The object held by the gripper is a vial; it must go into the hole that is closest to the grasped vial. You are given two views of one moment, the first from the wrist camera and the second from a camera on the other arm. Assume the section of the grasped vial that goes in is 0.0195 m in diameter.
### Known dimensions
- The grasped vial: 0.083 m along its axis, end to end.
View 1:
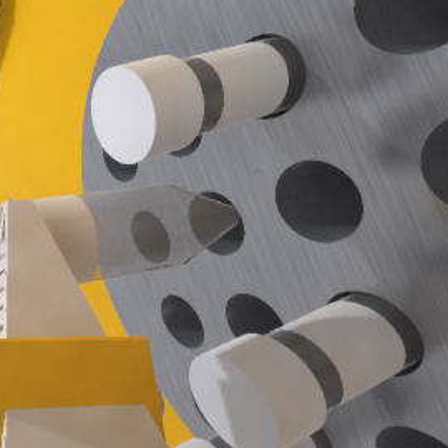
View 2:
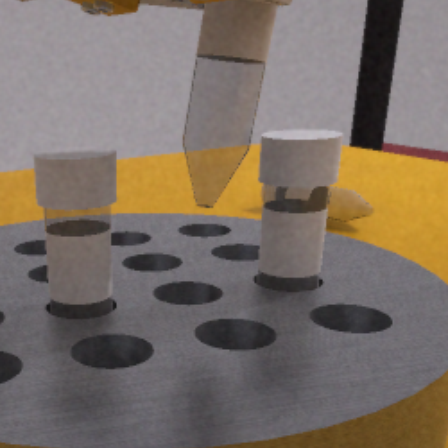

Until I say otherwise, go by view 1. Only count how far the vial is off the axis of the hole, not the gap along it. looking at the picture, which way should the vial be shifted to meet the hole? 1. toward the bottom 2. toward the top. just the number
1

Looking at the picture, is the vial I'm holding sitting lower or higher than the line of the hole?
higher

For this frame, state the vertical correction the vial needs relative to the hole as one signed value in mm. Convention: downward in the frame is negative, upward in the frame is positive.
-4 mm

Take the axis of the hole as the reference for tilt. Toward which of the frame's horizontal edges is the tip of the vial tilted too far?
Toward the bottom edge

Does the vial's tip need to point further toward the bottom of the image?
No

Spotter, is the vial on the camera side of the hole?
Yes
